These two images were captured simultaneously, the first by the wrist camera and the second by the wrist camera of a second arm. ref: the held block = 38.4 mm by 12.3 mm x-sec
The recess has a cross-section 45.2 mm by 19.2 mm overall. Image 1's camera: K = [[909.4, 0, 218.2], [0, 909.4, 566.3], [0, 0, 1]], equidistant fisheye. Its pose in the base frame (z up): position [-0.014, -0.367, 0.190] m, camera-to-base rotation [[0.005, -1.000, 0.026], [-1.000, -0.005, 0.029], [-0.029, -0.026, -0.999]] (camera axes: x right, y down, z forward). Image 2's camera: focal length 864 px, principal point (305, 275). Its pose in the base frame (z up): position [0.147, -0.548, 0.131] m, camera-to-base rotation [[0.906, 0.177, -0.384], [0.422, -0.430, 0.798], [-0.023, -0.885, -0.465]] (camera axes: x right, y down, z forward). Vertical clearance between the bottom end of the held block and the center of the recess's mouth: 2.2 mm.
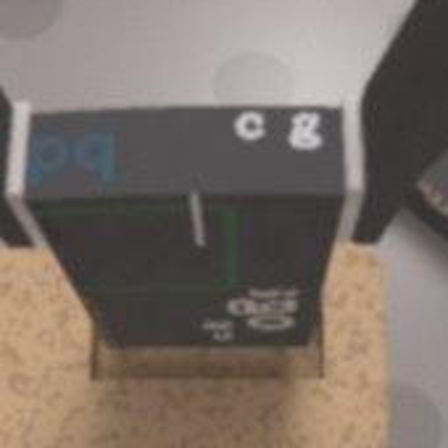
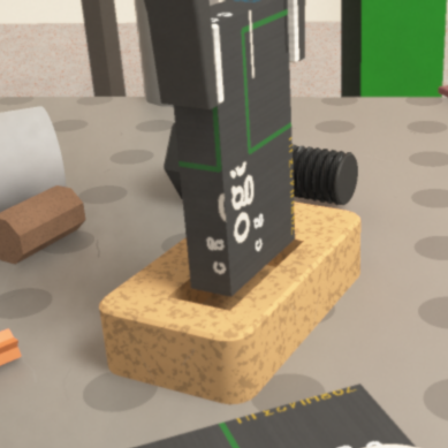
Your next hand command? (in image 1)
It's lined up and straight, so guide it straight in.

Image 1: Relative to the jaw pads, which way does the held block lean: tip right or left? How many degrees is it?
0.0°
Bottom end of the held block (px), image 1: (207, 316)
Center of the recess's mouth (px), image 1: (206, 331)
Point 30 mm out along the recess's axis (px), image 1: (198, 279)
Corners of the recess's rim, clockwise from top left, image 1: (92, 287), (322, 285), (324, 379), (89, 380)
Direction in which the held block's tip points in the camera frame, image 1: [0.03, 0.03, 1.00]
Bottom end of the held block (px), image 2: (245, 262)
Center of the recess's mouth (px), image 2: (239, 267)
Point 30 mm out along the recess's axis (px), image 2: (233, 167)
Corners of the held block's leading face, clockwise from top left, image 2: (190, 288), (258, 232), (295, 238), (231, 297)
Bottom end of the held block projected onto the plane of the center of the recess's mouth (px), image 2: (246, 269)
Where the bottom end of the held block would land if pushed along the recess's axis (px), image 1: (208, 320)
